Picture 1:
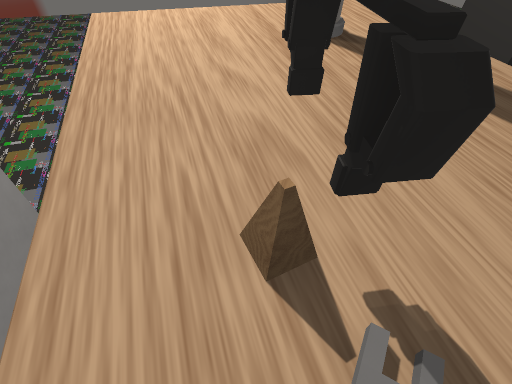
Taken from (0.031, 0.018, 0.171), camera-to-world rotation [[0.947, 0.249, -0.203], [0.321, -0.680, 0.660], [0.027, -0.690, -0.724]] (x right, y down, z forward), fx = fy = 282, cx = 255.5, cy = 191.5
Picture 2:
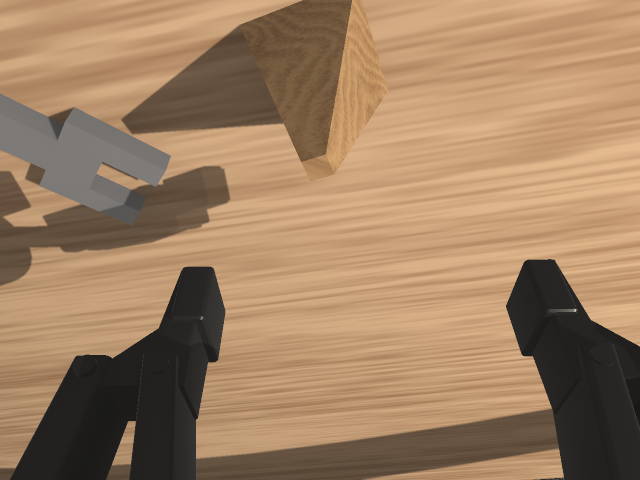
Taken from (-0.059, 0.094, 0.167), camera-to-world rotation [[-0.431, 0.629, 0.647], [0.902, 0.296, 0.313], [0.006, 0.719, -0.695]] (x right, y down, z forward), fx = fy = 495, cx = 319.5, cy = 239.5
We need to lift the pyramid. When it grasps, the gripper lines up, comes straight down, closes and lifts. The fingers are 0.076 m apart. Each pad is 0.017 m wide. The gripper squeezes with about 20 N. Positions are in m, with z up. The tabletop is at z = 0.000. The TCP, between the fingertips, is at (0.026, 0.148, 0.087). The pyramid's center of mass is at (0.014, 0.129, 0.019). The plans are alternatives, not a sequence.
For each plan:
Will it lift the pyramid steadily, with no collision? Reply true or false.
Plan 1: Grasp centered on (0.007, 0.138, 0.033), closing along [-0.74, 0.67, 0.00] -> true
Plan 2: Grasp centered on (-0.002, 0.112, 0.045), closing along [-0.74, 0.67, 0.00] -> false
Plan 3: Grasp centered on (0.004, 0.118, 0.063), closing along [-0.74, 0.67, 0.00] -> false
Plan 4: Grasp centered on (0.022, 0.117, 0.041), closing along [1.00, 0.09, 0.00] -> false
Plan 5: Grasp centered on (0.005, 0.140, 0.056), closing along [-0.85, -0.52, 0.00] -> false
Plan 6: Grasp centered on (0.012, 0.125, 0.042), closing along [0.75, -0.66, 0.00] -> true
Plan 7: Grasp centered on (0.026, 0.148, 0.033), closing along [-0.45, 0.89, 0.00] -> false
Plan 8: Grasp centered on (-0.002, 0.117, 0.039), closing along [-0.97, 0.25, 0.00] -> false
